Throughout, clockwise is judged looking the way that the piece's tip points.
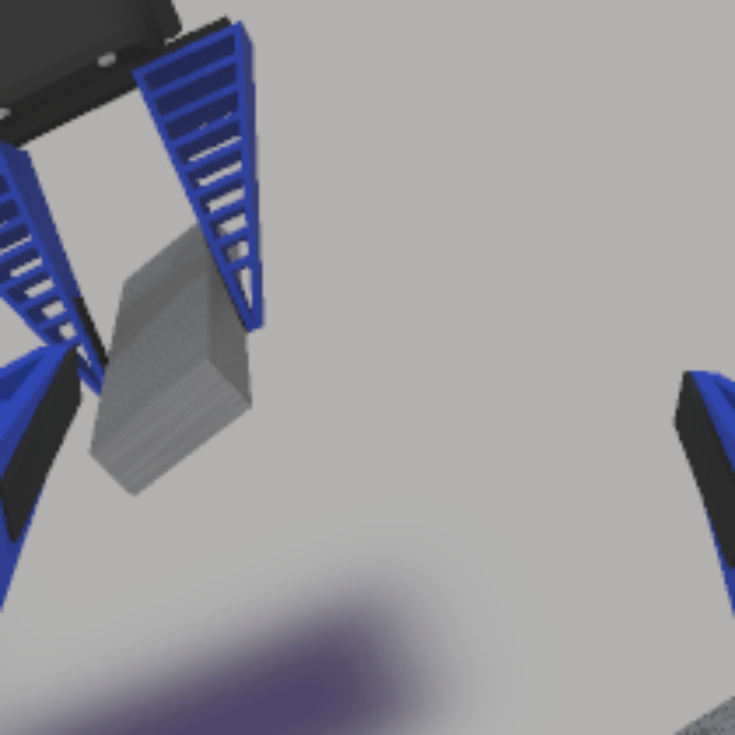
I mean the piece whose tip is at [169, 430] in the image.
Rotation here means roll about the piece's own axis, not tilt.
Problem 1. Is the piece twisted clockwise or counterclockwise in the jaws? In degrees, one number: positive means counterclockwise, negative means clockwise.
-14
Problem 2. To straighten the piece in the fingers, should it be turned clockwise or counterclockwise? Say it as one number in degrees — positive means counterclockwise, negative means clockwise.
14
